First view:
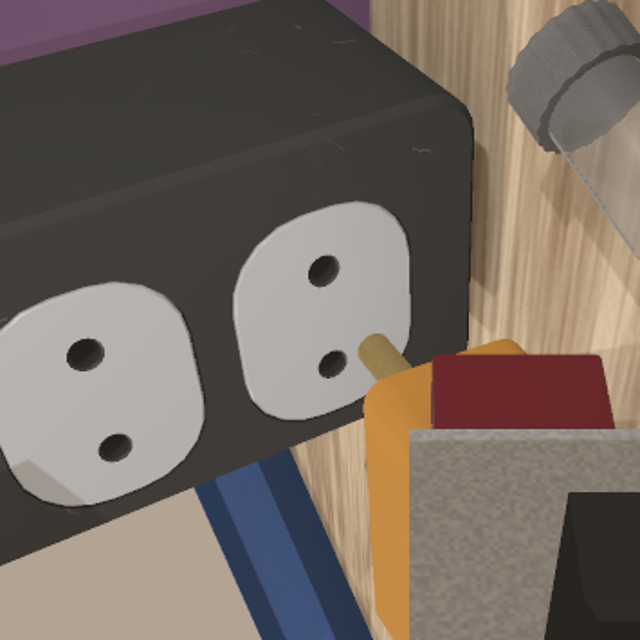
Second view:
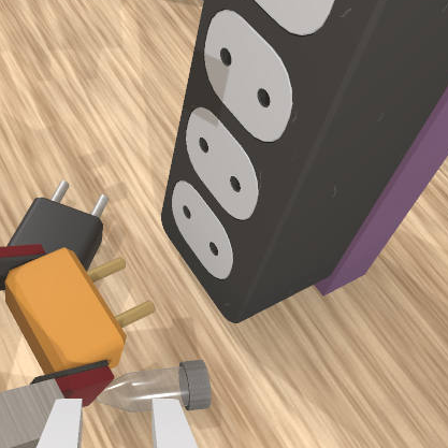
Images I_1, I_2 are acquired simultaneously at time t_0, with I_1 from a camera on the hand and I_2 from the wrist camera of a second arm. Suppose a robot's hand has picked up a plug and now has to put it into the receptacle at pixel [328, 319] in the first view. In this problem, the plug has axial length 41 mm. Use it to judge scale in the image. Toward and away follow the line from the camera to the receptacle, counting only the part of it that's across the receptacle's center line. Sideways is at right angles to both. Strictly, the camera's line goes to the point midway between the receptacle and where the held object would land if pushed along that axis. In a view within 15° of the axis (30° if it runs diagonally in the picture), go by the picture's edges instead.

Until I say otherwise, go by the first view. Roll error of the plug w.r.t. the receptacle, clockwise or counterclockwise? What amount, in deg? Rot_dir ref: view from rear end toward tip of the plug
clockwise, 1°
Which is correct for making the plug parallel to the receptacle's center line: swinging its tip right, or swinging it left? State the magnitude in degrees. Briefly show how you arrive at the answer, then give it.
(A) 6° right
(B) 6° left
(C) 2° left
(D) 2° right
Tip at (374, 405)
10 mm back along its center line: (409, 449)
If it were straight, that would be at (412, 450)
The difference has a component of 2.6 px left
At about 7.9 px/mm, that's 2.6 / 7.9 = 0.3 mm
Its rear end leans asin(0.3 / 10) = 2° that way, so its tip points right
Answer: C
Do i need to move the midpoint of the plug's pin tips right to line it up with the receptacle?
yes
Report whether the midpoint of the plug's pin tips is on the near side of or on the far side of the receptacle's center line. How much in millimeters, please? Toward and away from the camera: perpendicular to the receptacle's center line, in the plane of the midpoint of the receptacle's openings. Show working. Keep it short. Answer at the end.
The first view: tip at (374, 405), receptacle at (328, 319)
The second view: tip at (137, 283), receptacle at (200, 230)
Let g be the gap along the axis, d the offset away from the first view's camera, and s the offset to the right in the first view
s ≈ -3.3 mm
In the first view it looks 12.2 mm out along the axis: 0.68 g + 0.73 d + 0.01 s = 12.2
In the second view it looks 26.9 mm out along the axis: 0.91 g + 0.34 d + 0.24 s = 26.9
Solving: g = 37.1 mm, d = -17.8 mm
Answer: near side, 17.8 mm
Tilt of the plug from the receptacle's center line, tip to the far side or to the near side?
far side
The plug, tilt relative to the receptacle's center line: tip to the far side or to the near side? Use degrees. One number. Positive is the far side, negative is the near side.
3
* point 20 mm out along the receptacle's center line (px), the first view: (388, 386)
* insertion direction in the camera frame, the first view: [-0.51, -0.64, 0.57]
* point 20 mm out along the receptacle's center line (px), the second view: (155, 250)
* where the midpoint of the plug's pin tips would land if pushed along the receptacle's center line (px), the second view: (227, 242)
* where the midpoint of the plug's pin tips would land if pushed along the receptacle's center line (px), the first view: (254, 266)
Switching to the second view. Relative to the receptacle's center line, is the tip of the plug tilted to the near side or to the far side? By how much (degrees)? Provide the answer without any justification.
far side, 4°
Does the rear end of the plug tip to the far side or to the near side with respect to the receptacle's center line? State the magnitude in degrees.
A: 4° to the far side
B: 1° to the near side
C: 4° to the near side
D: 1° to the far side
C
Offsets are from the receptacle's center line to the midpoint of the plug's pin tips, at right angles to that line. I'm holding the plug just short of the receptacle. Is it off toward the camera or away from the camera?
It's off toward the camera.
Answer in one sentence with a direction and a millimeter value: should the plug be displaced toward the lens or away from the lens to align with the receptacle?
It should be displaced 16.6 mm away from the lens.
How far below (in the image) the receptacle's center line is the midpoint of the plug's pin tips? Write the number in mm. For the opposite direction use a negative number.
8.2
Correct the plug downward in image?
No
